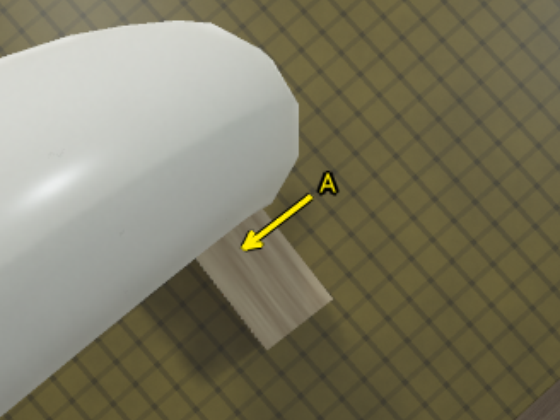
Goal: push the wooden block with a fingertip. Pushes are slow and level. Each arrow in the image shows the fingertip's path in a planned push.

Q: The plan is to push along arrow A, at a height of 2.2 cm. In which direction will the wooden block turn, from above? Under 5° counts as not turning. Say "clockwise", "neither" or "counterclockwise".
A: counterclockwise
